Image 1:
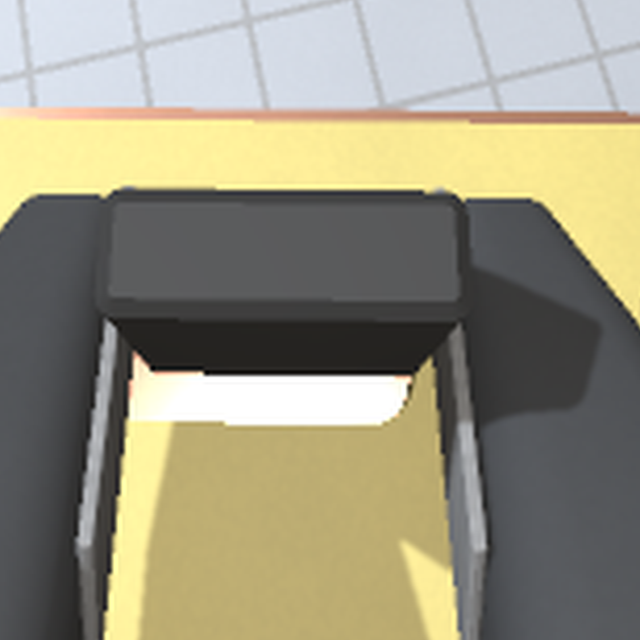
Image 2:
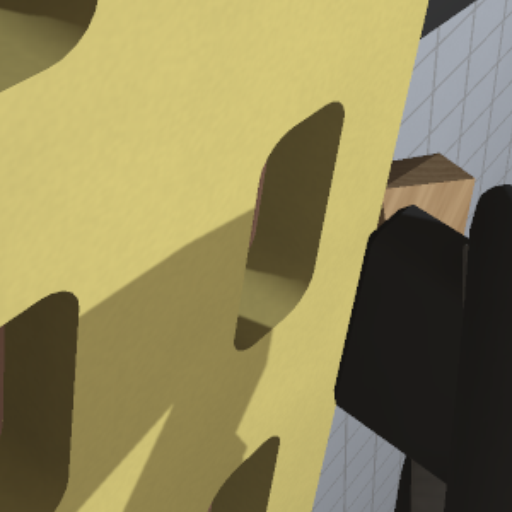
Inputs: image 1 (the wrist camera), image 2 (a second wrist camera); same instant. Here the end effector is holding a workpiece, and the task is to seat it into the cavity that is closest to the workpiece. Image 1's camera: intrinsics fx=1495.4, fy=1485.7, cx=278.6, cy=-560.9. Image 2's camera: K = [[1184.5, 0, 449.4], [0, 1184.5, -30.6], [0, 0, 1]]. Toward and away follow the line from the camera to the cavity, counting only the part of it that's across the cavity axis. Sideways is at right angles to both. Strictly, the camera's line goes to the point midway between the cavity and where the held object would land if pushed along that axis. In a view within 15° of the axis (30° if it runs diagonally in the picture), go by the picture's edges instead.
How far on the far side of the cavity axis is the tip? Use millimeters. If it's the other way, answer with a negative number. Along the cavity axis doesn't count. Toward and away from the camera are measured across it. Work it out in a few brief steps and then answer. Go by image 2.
Tip at x=366, y=302, cavity at x=289, y=229
Gap along the axis ≈ 9.8 mm
Pushed straight in, it lands at x=285, y=248
Its miss has a component of 7.7 px to the far side
Scale that way ≈ 4.07 px/mm
Offset = 7.7 / 4.07 = 1.9 mm
Answer: 1.9
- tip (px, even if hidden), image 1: x=283, y=326
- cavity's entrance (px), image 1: x=254, y=339
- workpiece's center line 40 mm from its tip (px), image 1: x=284, y=254
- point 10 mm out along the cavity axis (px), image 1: x=253, y=326
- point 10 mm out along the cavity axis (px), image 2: x=372, y=284
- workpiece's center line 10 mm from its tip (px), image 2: x=455, y=361
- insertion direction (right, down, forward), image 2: [-0.82, -0.42, 0.39]
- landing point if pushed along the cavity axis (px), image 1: x=283, y=338
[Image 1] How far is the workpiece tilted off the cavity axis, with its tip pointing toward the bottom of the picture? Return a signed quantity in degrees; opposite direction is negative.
0
